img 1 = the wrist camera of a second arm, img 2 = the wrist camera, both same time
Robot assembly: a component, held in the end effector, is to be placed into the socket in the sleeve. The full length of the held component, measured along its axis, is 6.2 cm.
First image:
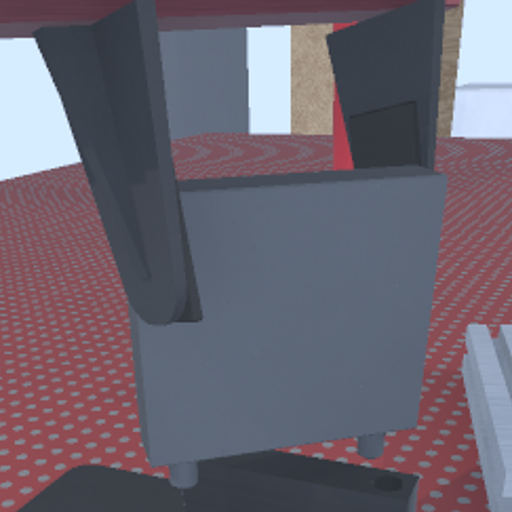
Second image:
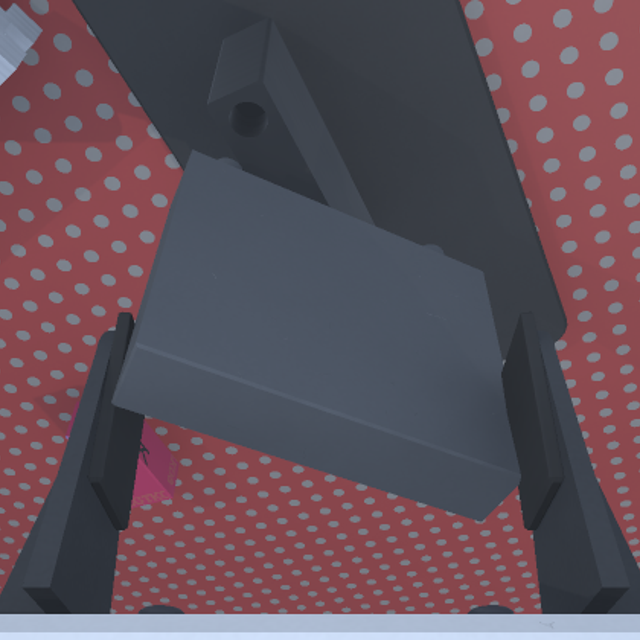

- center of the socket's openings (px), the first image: [295, 466]
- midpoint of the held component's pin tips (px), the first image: [279, 468]
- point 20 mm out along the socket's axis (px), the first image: [295, 387]
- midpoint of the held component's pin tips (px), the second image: [331, 214]
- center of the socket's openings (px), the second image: [301, 213]
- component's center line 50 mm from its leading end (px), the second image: [328, 388]
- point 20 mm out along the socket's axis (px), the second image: [298, 272]
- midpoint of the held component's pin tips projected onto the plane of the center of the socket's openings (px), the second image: [331, 207]
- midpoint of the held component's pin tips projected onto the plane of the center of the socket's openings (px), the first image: [279, 477]

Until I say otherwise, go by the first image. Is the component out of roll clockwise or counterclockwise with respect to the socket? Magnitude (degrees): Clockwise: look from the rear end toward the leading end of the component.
counterclockwise, 39.9 deg

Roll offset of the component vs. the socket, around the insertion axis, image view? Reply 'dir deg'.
ccw 39.9

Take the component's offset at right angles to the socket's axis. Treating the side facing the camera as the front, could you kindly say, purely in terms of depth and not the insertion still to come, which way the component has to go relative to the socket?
Toward the back

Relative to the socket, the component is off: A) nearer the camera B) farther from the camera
A

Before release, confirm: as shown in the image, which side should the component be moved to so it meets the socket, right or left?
Right

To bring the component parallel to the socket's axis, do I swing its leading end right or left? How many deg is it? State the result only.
right, 1.3 deg

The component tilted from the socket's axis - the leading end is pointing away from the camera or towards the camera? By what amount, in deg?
away, 0.5 deg

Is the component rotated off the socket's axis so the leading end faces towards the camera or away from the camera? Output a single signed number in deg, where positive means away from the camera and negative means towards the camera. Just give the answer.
0.5

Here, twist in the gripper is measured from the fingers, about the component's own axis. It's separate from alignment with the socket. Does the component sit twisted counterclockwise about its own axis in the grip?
no

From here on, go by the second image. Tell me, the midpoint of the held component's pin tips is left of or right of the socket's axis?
right

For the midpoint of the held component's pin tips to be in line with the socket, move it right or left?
left
